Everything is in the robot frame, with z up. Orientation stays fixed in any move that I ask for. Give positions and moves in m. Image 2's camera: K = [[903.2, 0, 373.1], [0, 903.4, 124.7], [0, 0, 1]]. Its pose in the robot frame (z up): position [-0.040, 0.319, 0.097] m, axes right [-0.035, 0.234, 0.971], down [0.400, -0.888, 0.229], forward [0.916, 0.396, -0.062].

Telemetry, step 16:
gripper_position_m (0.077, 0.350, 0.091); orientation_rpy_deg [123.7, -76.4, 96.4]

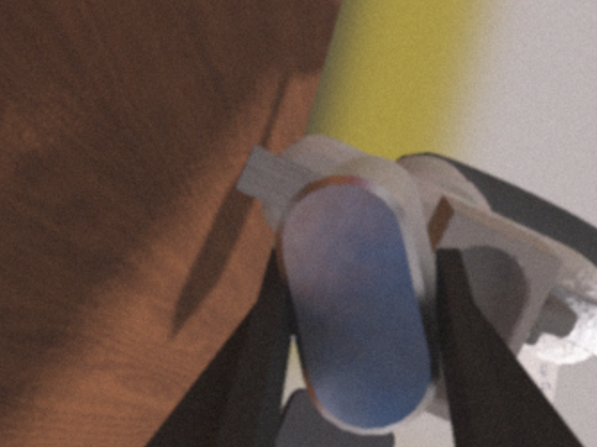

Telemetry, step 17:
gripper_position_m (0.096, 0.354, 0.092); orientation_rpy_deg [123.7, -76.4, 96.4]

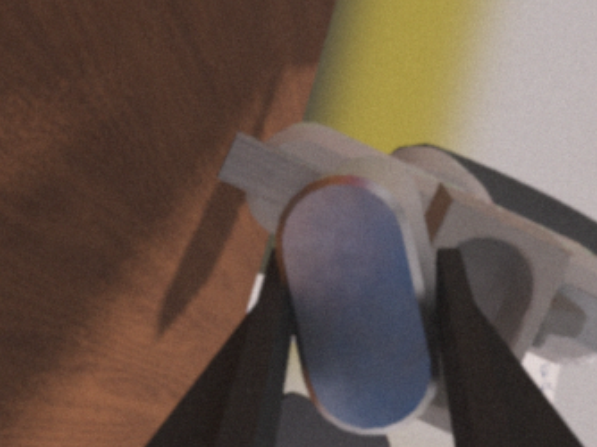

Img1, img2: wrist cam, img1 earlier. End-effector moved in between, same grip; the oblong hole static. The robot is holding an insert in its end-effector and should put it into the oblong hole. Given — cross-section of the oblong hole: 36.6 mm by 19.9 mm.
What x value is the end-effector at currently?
0.096
